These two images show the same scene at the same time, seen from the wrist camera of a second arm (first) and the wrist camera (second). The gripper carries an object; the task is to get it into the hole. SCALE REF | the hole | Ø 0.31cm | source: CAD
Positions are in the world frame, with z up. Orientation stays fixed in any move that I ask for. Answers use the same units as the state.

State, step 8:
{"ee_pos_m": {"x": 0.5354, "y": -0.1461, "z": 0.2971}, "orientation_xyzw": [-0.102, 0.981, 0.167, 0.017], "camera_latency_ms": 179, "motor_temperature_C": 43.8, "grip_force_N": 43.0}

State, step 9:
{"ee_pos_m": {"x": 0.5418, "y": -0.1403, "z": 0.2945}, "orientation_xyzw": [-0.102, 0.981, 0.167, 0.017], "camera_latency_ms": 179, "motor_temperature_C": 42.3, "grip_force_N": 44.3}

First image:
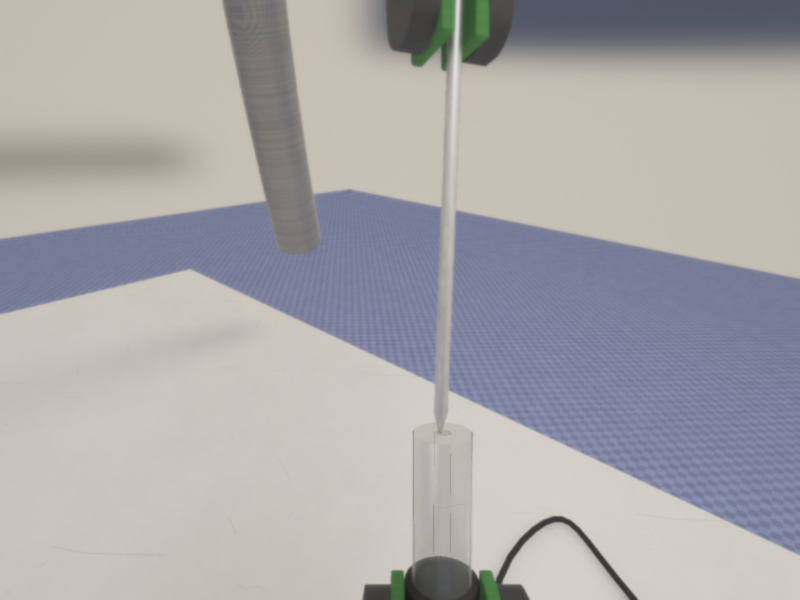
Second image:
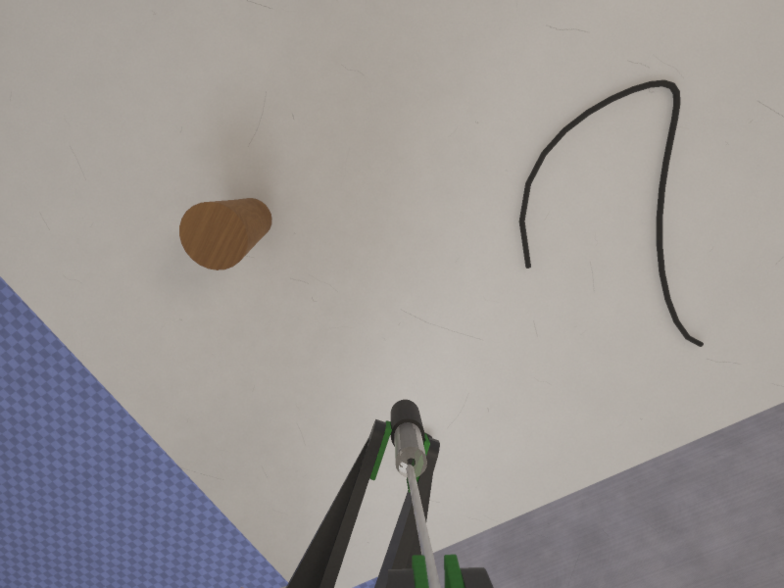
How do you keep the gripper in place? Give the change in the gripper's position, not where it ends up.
{"x": 0.0000, "y": 0.0000, "z": 0.0000}

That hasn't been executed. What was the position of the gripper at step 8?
{"x": 0.5354, "y": -0.1461, "z": 0.2971}
